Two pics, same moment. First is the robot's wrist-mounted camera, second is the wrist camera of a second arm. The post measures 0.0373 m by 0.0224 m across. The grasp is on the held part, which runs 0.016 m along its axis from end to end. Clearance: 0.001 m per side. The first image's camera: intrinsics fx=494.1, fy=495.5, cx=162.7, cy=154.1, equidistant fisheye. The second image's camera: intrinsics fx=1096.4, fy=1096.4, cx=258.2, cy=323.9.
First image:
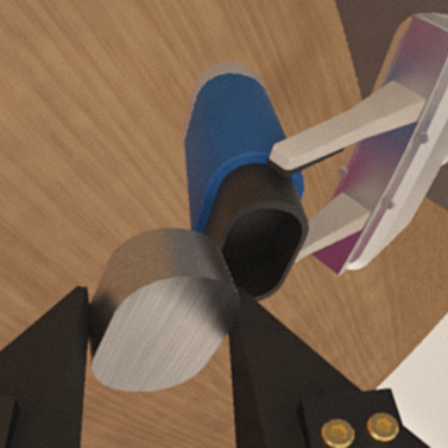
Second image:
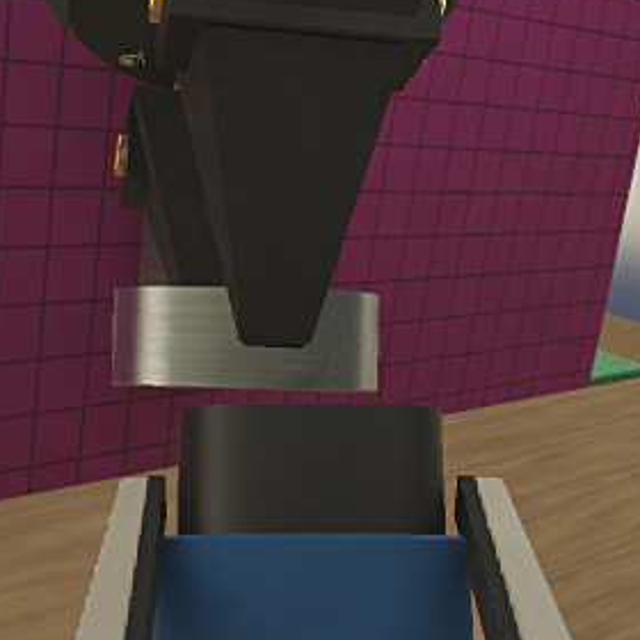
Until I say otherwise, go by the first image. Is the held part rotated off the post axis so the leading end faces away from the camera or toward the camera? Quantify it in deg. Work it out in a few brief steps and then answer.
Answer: If it were straight, the held part would be seen about 48° from end-on
It's seen about 49° from end-on
Its back end leans 49 - 48 = 1° away from the camera, so its leading end points toward the camera
So: 1° toward

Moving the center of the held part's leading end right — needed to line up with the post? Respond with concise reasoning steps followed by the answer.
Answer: Leading end at [152, 293], post at [256, 257]
Gap along the axis ≈ 8.6 mm
Pushed straight on, it lands at [152, 269]
Its miss has a component of 104.6 px left
Scale that way ≈ 3.78 px/mm
Offset = 104.6 / 3.78 = 27.7 mm
So: yes

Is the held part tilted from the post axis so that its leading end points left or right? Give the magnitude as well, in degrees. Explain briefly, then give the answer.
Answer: Leading end at [152, 293]
10 mm back along its center line: [159, 323]
If it were straight, that would be at [151, 323]
The difference has a component of 7.7 px right
At about 4.16 px/mm, that's 7.7 / 4.16 = 1.9 mm
Its back end leans asin(1.9 / 10) = 11° that way, so its leading end points left
So: 11° left

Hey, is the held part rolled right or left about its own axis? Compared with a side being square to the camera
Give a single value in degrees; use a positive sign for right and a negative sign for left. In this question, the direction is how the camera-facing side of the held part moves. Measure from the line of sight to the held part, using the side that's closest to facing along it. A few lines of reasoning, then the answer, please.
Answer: Across its leading end, its midline runs from [96, 286] to [203, 298]
Square to the camera, that would run from [96, 305] to [208, 279]
So it's rolled about 29° right
So: 29

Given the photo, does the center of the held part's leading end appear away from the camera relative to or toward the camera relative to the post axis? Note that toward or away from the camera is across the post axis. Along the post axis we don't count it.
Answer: away

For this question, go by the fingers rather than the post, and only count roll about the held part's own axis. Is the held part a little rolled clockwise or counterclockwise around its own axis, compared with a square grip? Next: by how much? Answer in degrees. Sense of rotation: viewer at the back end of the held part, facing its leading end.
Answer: 21° clockwise

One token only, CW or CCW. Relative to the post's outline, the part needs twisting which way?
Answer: CCW

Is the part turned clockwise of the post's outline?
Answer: Yes.

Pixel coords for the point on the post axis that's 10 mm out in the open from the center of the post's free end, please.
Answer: [262, 284]

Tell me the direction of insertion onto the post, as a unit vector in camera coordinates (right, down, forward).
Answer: [0.00, -0.53, 0.85]

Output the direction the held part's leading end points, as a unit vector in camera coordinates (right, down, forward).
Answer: [-0.19, -0.53, 0.83]

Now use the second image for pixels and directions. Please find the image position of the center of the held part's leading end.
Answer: [244, 387]

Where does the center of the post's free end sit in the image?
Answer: [309, 415]

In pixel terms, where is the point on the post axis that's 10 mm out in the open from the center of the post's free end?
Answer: [309, 347]

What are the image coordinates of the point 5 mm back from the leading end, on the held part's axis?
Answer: [245, 357]

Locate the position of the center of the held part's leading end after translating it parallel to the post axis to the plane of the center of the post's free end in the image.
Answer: [244, 438]

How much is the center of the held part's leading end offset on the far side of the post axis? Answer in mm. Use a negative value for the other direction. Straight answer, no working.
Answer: 25.7
